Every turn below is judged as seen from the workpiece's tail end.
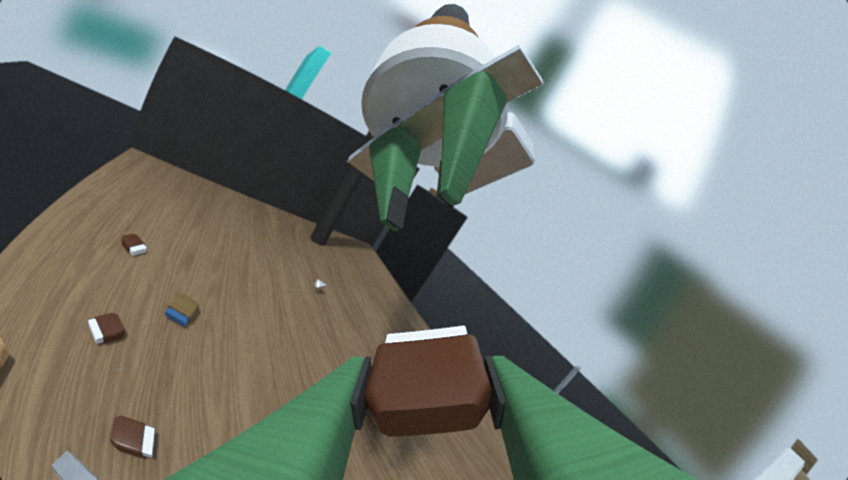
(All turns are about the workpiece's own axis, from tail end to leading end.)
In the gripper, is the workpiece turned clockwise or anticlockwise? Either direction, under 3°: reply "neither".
Anticlockwise
